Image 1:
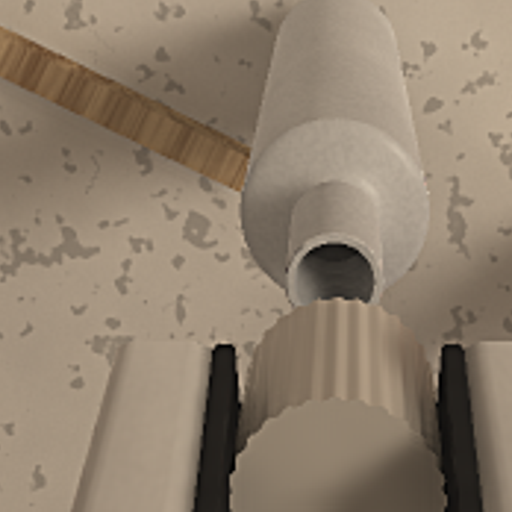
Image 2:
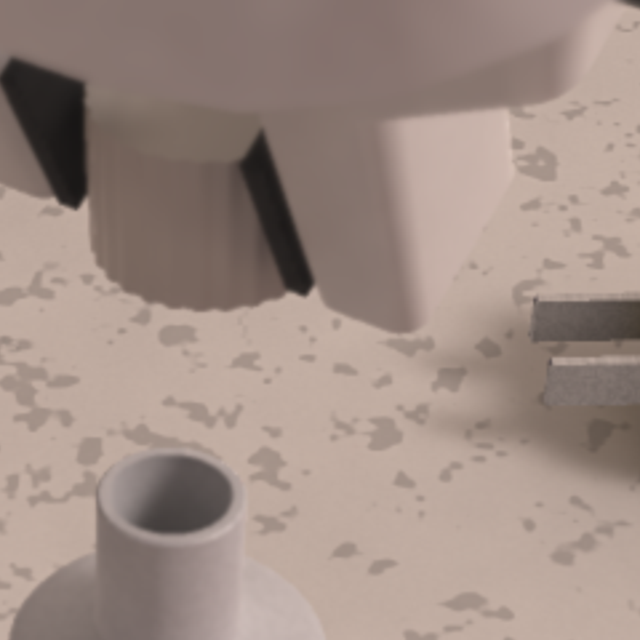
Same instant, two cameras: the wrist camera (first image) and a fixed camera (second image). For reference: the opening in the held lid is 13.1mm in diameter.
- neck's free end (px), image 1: (334, 282)
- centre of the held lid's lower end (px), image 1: (339, 386)
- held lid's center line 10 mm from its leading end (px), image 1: (337, 477)
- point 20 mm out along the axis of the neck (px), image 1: (333, 405)
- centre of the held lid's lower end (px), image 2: (211, 237)
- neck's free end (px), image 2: (171, 493)
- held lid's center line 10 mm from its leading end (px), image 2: (211, 117)
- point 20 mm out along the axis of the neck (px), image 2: (178, 280)
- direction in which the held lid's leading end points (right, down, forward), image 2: [0.10, 0.71, 0.70]
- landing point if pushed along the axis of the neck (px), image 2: (201, 473)
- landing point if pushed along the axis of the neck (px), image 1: (339, 254)
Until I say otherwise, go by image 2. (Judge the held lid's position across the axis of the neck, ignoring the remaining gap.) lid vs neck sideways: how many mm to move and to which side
2.2 mm, left
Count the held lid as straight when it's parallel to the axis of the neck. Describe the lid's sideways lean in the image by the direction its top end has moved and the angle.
Left, 1.9°
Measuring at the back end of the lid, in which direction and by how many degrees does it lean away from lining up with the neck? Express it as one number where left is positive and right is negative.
+1.9°
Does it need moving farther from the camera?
No.
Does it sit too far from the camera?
Yes.
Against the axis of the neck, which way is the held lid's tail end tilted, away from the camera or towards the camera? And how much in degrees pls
1.0° towards
